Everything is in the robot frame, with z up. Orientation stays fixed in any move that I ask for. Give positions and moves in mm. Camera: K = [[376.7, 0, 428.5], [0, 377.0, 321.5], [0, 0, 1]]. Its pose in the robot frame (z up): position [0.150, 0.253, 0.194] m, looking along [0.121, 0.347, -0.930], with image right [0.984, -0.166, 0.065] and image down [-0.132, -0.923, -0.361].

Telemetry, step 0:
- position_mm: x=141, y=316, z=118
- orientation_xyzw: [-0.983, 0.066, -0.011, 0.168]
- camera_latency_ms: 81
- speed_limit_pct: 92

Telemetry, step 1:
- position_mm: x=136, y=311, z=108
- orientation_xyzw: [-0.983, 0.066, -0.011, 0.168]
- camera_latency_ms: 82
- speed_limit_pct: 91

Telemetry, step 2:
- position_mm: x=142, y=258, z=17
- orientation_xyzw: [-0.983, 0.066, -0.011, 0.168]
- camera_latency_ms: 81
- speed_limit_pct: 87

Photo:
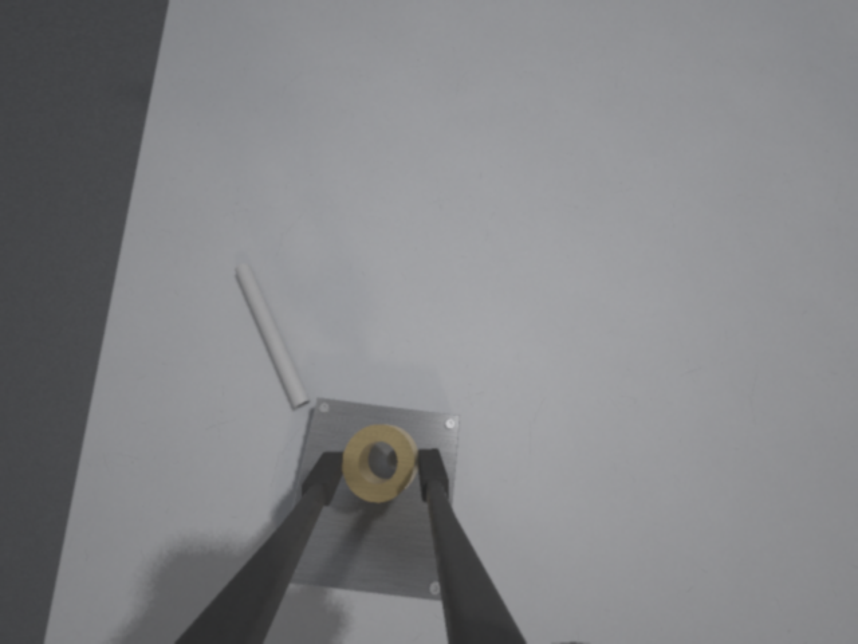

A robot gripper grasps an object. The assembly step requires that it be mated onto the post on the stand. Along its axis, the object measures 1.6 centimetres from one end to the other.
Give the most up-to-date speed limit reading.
87%

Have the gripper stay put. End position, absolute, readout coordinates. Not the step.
x=142, y=258, z=17

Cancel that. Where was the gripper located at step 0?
x=141, y=316, z=118

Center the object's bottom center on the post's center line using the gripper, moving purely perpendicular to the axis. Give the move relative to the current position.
x=5, y=-1, z=0
